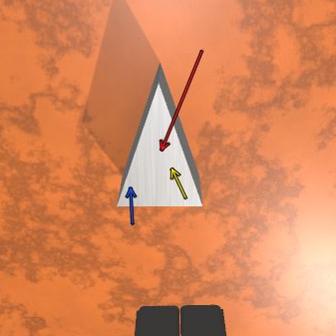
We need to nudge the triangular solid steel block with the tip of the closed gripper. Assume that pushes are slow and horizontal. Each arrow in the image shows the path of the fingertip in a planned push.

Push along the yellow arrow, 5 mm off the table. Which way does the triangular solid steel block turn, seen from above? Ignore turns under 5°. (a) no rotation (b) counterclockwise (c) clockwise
a
